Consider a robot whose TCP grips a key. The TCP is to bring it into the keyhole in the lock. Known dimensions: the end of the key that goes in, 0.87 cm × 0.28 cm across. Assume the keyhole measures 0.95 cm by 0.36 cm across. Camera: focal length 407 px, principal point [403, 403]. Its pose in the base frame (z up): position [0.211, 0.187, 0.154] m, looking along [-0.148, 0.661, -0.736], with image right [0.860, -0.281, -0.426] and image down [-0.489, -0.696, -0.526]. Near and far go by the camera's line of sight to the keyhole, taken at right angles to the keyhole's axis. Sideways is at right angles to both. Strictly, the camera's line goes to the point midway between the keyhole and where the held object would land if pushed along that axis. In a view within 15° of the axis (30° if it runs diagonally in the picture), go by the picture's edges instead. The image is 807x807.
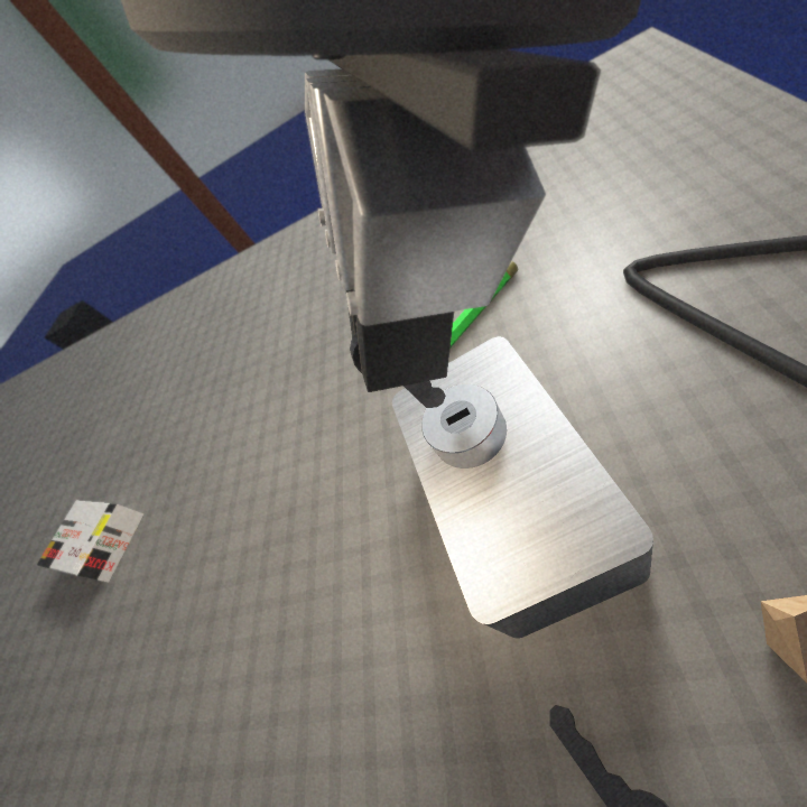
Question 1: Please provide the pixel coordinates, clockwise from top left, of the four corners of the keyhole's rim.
[445, 419], [467, 407], [470, 414], [448, 425]

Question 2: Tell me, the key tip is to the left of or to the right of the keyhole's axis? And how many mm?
3.1 mm left

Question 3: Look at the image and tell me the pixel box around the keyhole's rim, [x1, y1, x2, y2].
[445, 407, 470, 425]

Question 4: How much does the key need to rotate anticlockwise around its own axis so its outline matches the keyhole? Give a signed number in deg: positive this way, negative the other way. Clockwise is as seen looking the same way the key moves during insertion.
0

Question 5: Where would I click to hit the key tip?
[438, 402]

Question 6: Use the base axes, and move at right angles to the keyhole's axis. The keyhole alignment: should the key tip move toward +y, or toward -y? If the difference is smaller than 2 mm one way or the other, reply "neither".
neither

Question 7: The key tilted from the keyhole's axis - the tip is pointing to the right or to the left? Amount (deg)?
6° right

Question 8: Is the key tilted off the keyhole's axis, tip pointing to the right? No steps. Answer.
yes

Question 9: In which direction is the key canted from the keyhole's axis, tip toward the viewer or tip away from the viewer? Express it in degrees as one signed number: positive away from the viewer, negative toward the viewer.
3

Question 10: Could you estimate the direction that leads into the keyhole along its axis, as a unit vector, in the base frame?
[0.00, 0.00, -1.00]

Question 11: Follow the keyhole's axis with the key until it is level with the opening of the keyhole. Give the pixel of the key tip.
[450, 419]

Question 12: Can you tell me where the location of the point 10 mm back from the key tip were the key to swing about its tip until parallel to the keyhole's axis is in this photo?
[428, 387]

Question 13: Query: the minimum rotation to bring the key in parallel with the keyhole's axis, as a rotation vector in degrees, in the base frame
[-3, 5, 0]

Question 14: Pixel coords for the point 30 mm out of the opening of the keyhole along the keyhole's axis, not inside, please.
[428, 371]

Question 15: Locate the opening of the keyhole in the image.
[458, 416]
